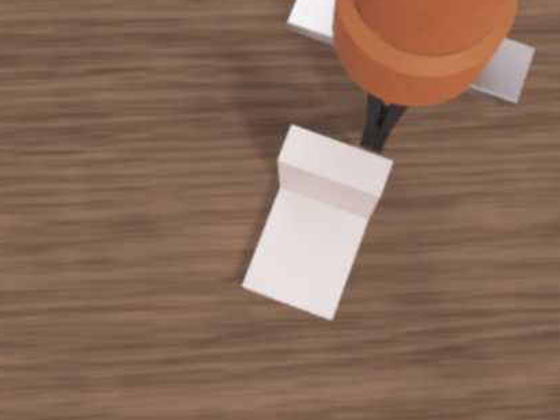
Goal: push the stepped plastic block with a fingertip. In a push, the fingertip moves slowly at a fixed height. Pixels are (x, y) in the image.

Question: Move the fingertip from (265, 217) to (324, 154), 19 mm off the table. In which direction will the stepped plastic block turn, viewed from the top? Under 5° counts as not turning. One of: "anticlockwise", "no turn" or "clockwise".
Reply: clockwise
